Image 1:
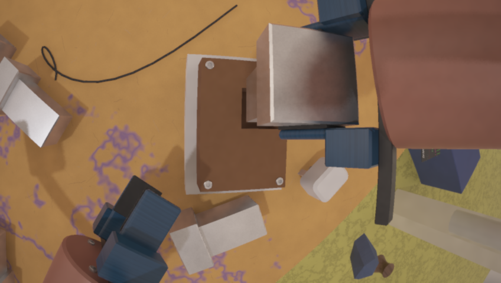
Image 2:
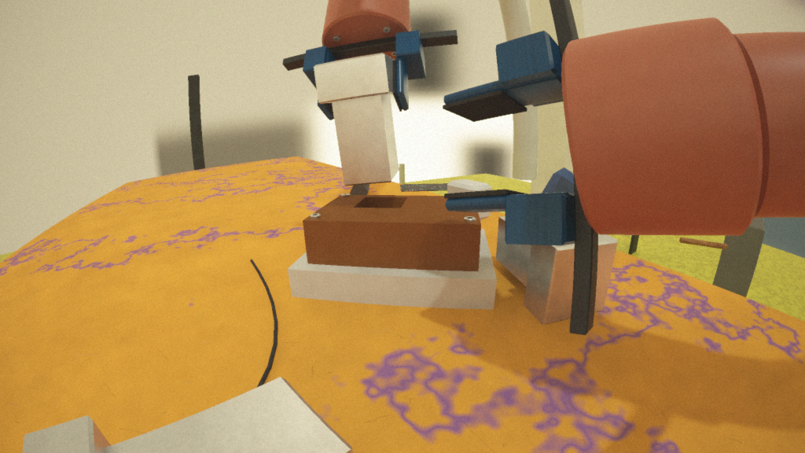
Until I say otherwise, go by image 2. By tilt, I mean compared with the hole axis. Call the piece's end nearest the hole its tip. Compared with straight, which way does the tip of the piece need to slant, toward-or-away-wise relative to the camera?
Toward the camera

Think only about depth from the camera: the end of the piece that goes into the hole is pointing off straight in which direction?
Away from the camera

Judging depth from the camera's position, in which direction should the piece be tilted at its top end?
Away from the camera's position

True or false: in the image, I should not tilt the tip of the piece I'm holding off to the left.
False

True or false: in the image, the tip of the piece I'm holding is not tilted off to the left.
True

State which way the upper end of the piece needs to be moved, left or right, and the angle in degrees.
Right, 5 degrees

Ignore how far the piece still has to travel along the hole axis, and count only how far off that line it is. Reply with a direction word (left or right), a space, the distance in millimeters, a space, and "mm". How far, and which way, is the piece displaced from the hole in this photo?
left 4.8 mm

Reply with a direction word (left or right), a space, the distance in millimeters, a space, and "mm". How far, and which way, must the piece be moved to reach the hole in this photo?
right 4.8 mm

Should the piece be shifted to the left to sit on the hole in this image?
No
